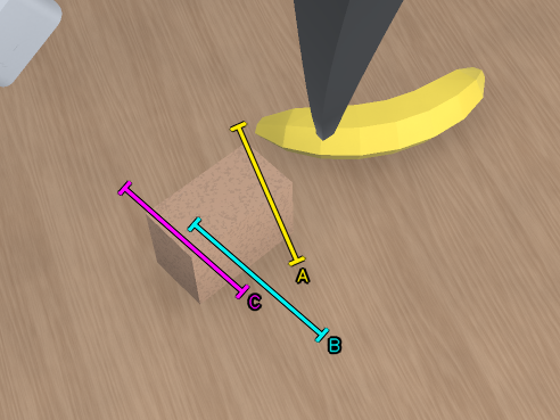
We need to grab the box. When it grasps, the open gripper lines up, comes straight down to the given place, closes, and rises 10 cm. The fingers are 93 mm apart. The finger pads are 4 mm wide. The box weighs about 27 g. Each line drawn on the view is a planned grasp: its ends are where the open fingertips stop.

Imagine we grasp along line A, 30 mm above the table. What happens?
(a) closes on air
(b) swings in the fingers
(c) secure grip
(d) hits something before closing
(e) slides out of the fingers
c
